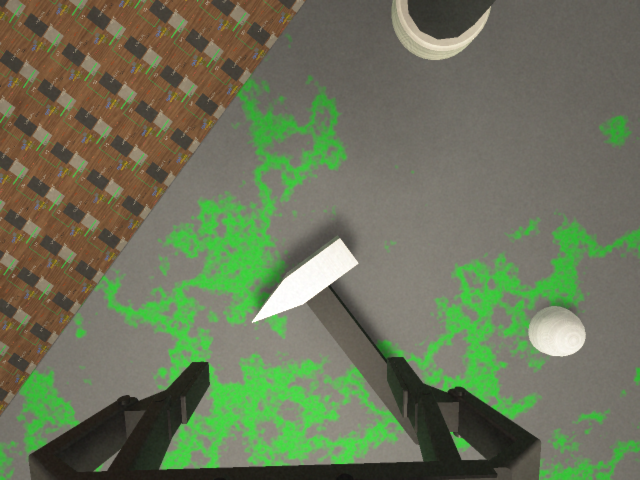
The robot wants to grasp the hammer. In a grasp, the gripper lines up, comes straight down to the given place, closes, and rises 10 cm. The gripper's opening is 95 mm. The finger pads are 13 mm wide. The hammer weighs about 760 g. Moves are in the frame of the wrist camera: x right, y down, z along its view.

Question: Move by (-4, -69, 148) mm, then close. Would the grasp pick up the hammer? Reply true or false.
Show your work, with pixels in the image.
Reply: Open fingertips: (259, 241) and (351, 240)
Their height above the table: 8 mm
Way in: clear.
The fingers overlap it by 23 mm from their tips.
They meet a corner or a slope.
That's too steep for friction to hold.
Answer: false

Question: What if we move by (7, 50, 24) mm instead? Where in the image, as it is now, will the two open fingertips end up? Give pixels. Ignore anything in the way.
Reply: (234, 437) and (388, 433)

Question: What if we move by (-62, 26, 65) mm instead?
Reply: (158, 369) and (285, 366)

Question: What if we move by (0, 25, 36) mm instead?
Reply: (230, 387) and (375, 384)

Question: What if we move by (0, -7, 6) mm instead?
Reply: (213, 356) and (384, 352)

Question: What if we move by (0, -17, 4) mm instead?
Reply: (212, 339) and (385, 335)

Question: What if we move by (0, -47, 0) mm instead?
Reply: (209, 285) and (386, 281)

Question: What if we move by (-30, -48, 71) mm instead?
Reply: (204, 270) and (327, 267)

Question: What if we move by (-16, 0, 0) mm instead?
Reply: (180, 373) and (357, 368)
